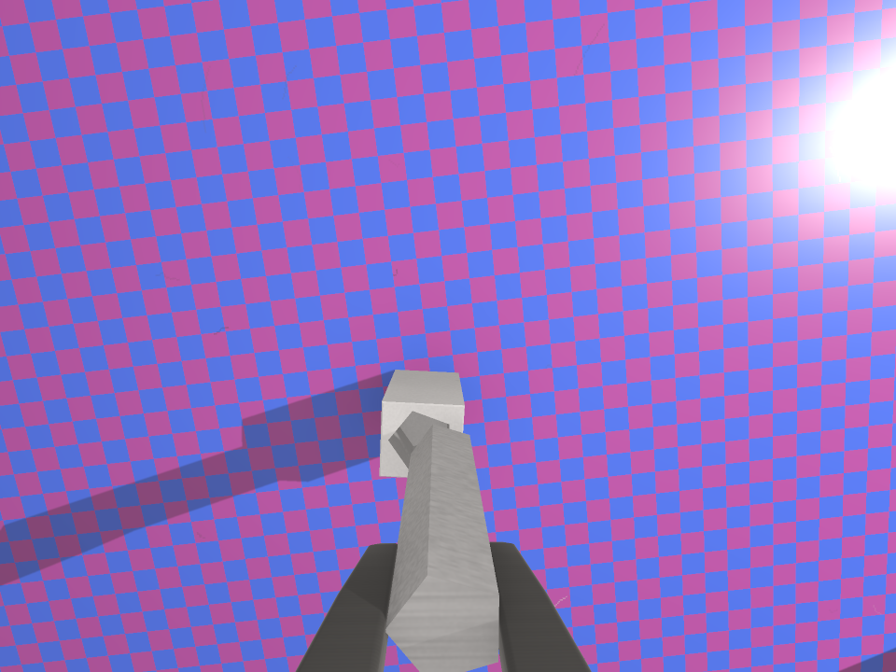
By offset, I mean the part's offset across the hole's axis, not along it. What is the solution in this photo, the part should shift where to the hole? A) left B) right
A
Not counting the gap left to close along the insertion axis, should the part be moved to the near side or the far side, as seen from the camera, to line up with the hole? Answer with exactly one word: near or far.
near
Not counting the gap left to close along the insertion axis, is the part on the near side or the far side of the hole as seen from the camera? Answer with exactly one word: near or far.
far
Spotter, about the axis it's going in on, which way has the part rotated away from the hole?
Counterclockwise
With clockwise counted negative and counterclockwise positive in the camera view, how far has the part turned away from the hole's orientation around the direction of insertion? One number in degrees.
+4°
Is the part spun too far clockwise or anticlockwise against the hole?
anticlockwise
